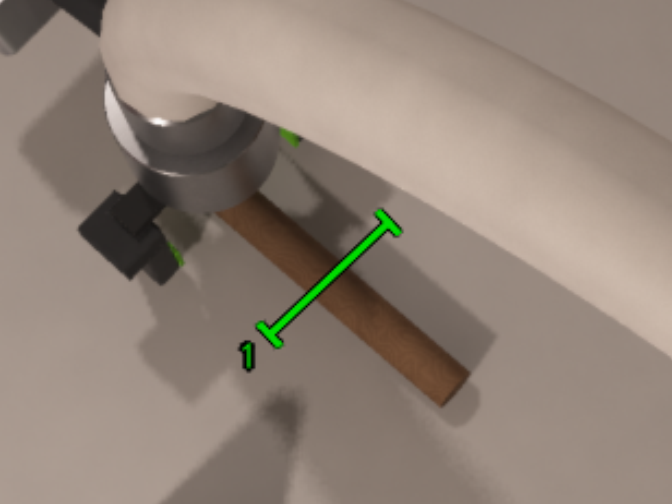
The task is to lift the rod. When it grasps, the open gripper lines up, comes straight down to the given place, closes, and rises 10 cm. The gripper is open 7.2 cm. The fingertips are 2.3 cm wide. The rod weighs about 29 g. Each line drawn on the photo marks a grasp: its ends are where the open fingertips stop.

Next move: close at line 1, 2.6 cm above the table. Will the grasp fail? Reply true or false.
true
